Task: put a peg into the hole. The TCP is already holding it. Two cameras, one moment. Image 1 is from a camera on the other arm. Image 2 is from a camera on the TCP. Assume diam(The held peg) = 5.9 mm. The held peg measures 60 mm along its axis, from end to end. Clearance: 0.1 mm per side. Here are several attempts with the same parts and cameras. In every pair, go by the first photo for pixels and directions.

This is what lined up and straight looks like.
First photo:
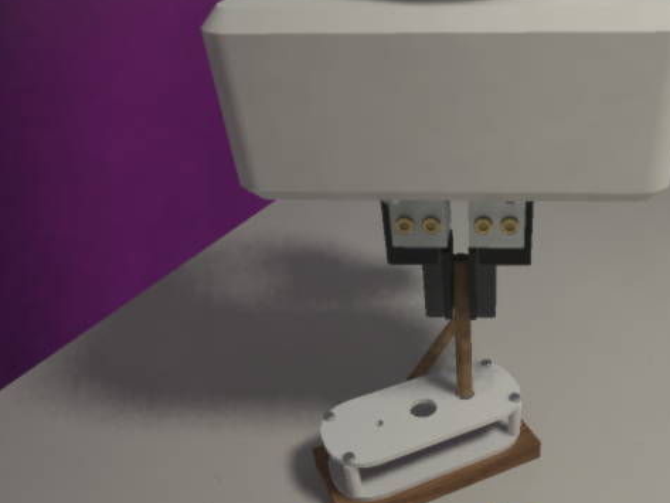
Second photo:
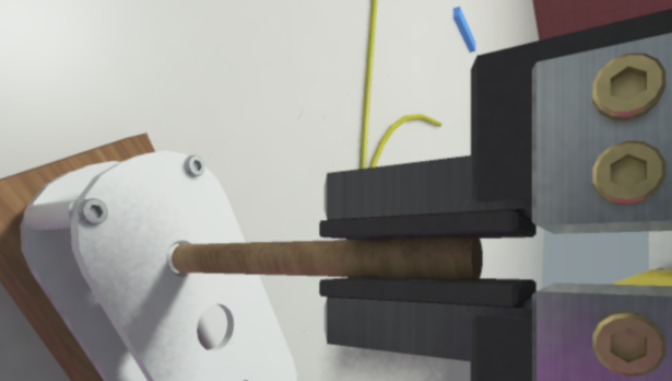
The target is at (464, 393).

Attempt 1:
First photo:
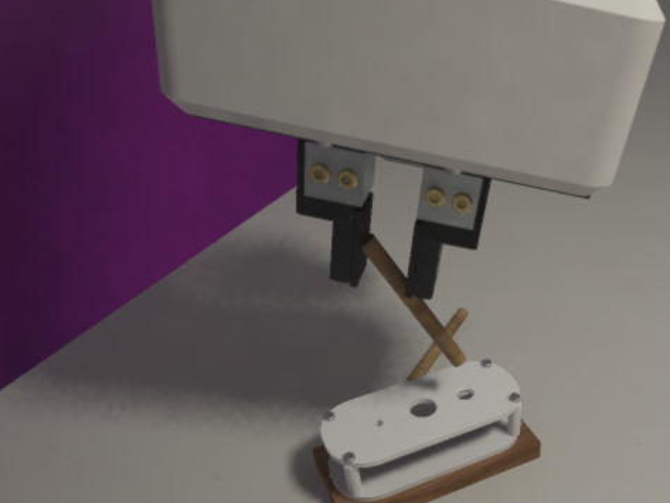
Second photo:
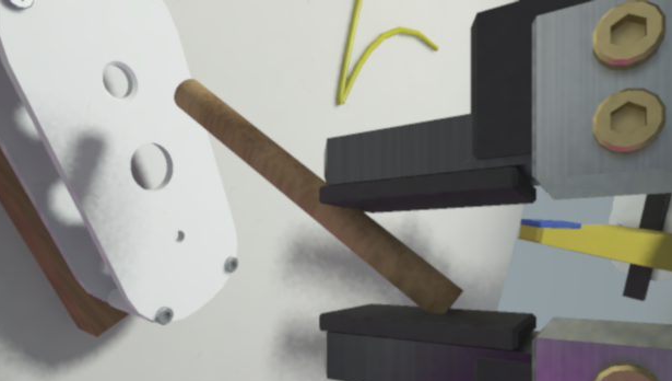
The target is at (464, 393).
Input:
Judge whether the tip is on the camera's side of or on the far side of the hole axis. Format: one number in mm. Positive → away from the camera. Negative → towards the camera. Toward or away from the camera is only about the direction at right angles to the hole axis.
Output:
-1.6
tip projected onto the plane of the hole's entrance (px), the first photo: (460, 396)
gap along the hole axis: 17.7 mm

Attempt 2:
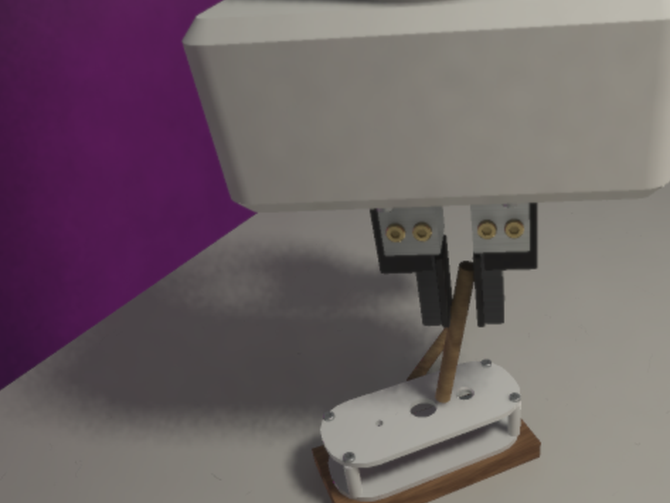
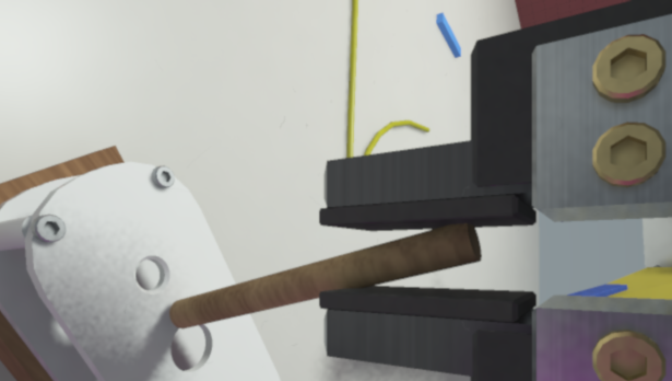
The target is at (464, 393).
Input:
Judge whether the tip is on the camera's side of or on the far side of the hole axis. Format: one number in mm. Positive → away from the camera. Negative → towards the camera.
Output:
-4.0
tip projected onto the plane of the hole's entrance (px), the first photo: (443, 401)
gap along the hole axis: 2.0 mm
